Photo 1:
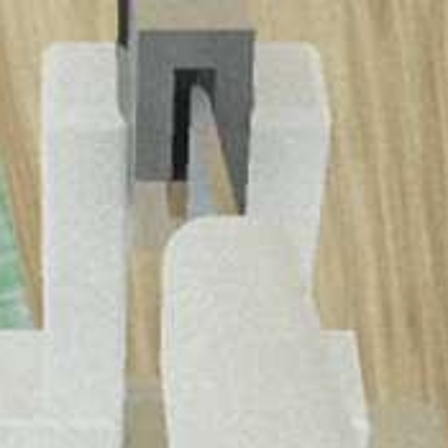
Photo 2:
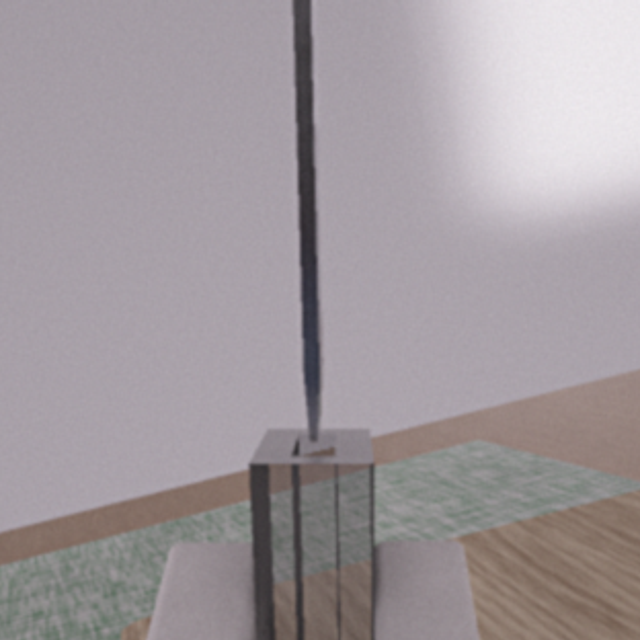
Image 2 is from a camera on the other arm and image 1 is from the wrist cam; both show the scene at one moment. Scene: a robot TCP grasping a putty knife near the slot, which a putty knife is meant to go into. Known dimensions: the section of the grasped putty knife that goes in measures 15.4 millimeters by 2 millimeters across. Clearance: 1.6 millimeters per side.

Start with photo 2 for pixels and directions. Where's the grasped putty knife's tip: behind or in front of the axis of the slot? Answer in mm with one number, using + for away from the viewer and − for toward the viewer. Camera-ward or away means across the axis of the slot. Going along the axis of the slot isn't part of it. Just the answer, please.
0.5
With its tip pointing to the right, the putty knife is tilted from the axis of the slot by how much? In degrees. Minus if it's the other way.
0
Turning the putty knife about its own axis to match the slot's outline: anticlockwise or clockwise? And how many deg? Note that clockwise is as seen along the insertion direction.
0°
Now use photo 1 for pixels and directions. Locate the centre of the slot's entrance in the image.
(192, 144)
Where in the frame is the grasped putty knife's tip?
(193, 143)
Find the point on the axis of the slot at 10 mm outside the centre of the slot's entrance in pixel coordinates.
(197, 168)
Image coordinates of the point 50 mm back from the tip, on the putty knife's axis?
(223, 288)
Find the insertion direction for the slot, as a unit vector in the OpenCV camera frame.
[0.00, -0.51, 0.86]
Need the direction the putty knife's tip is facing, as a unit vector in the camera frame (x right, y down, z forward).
[0.00, -0.51, 0.86]
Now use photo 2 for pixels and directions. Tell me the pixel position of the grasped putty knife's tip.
(315, 432)
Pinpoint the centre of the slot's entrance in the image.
(315, 444)
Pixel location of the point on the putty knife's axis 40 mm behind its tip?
(306, 75)
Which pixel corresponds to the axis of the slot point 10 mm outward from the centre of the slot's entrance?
(313, 361)
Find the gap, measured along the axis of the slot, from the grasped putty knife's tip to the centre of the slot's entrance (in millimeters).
1.3 mm
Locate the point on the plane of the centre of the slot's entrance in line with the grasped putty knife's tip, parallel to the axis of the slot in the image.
(315, 443)
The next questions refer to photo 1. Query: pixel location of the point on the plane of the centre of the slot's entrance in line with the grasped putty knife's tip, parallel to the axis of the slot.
(192, 140)
